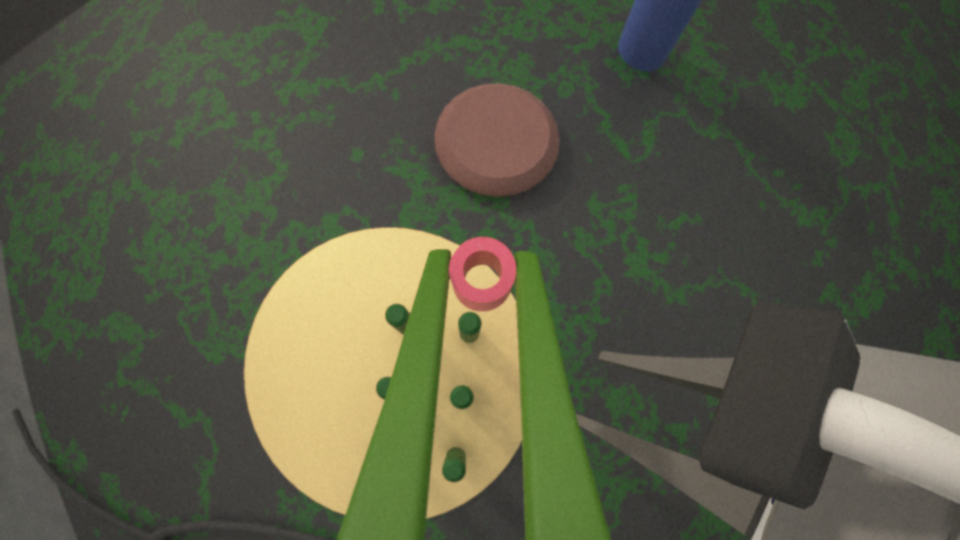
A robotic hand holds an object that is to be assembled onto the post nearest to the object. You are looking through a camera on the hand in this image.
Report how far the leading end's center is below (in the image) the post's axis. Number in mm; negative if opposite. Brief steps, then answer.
Leading end at (482, 282), post at (469, 322)
Gap along the axis ≈ 61.7 mm
Pushed straight on, it lands at (478, 308)
Its miss has a component of 14.5 px up in the image
Scale that way ≈ 2.24 px/mm
Offset = 14.5 / 2.24 = 6.5 mm
Final answer: -6.5

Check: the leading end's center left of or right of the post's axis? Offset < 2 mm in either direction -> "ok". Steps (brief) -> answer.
Leading end at (482, 282), post at (469, 322)
Gap along the axis ≈ 61.7 mm
Pushed straight on, it lands at (478, 308)
Its miss has a component of 8.6 px right
Scale that way ≈ 2.26 px/mm
Offset = 8.6 / 2.26 = 3.8 mm
Final answer: Right

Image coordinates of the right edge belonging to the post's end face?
(477, 322)

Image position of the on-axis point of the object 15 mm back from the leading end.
(482, 272)

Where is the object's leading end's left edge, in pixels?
(452, 282)

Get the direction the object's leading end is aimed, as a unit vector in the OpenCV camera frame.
[-0.01, 0.20, 0.98]

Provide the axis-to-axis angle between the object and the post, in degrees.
1°
